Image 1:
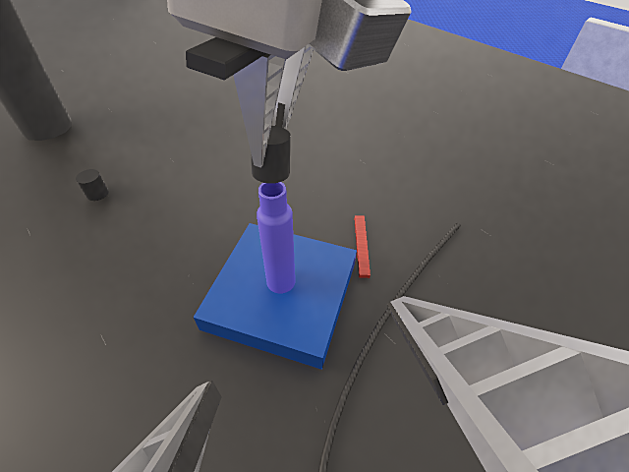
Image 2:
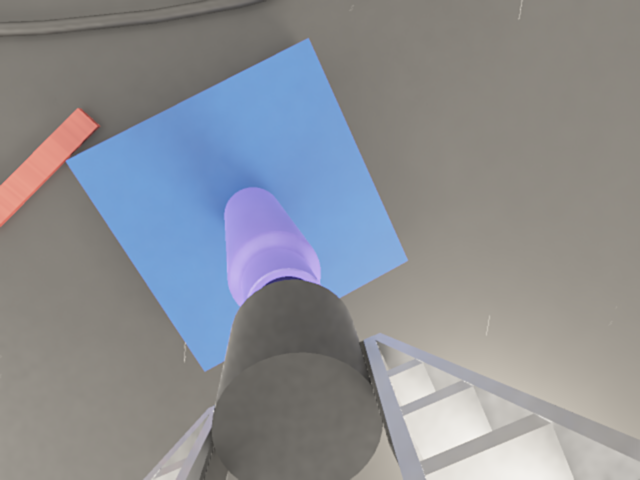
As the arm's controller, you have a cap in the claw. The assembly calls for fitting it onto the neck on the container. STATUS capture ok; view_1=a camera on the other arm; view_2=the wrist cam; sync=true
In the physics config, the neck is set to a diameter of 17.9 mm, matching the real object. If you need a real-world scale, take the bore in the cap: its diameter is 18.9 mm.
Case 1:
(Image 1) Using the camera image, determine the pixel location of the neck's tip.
x=272, y=189
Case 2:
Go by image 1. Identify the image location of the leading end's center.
x=270, y=173
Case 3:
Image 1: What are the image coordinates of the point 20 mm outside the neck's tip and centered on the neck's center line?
x=269, y=163
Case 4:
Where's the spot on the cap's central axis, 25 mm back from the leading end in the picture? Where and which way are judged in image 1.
x=270, y=135
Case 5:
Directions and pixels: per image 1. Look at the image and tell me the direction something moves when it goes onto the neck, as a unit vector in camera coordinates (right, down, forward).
[-0.01, 0.66, 0.75]
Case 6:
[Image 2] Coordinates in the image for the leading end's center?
x=293, y=336
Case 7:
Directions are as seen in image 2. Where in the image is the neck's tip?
x=286, y=308
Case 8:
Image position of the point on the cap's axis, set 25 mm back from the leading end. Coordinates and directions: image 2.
x=298, y=425
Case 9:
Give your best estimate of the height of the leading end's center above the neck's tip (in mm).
12 mm
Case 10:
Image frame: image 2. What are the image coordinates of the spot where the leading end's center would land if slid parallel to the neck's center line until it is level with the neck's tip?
x=284, y=311
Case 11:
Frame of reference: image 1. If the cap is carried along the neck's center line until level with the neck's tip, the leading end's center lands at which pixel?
x=272, y=188
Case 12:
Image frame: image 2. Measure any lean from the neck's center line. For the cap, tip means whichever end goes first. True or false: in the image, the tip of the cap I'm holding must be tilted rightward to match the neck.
False
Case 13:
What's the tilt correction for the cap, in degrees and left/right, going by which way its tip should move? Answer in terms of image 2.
7.5° left
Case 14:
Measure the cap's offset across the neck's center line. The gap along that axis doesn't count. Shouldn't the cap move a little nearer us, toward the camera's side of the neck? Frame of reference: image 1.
Yes
